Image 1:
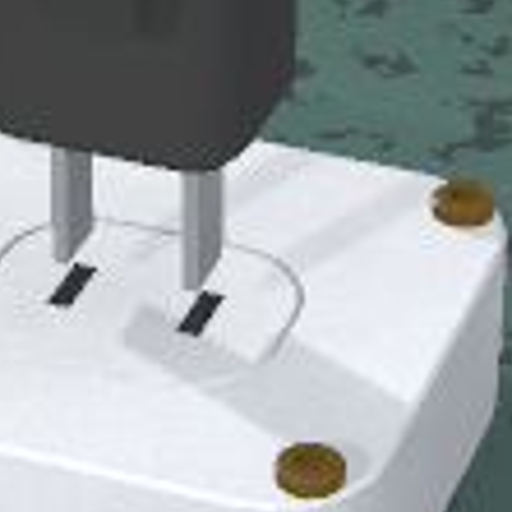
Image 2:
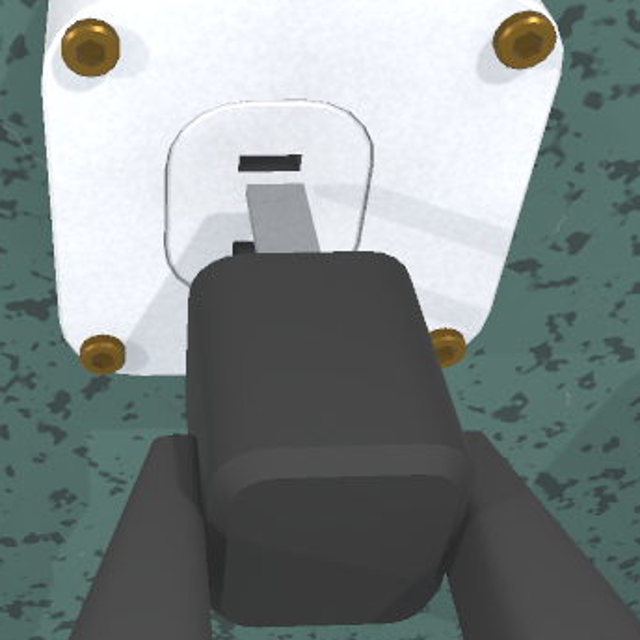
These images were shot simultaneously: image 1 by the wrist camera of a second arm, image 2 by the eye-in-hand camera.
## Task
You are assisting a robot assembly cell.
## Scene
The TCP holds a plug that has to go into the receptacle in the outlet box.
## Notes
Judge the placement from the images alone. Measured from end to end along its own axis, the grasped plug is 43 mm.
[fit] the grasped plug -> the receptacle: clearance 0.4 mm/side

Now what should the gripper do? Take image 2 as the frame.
It's lined up and straight, so guide it straight in.
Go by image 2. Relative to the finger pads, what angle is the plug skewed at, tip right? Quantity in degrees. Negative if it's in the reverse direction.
-1
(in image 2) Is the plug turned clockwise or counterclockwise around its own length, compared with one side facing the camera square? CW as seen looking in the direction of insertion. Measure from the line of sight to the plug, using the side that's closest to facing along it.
Clockwise
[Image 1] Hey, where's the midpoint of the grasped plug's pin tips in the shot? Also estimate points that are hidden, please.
(137, 261)
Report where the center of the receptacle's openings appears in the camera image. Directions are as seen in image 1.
(136, 299)
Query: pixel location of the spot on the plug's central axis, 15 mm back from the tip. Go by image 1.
(136, 121)
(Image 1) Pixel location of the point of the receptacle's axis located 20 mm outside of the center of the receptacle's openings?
(134, 114)
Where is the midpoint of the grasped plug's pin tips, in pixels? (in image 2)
(269, 231)
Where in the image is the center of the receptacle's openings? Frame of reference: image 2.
(265, 207)
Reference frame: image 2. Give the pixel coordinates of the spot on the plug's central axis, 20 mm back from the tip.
(294, 358)
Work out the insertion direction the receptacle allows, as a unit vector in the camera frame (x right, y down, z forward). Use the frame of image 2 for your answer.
[-0.02, -0.65, 0.76]
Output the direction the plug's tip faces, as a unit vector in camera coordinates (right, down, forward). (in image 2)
[-0.02, -0.65, 0.76]
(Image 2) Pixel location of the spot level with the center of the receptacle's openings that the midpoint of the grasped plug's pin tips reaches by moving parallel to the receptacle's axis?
(265, 208)
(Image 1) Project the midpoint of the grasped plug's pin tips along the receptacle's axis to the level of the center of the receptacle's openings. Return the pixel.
(137, 299)
